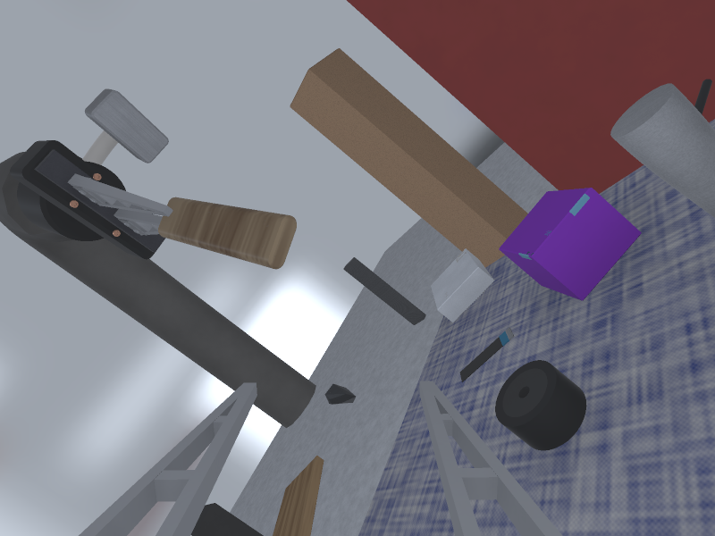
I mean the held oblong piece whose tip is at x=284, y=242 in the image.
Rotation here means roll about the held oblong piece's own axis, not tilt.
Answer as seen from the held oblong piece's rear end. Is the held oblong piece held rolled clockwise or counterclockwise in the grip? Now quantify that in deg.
16 deg clockwise
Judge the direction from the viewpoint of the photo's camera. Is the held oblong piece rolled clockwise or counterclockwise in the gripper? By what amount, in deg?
16 deg counterclockwise
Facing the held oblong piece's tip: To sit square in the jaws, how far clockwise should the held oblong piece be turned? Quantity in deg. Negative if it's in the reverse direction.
16
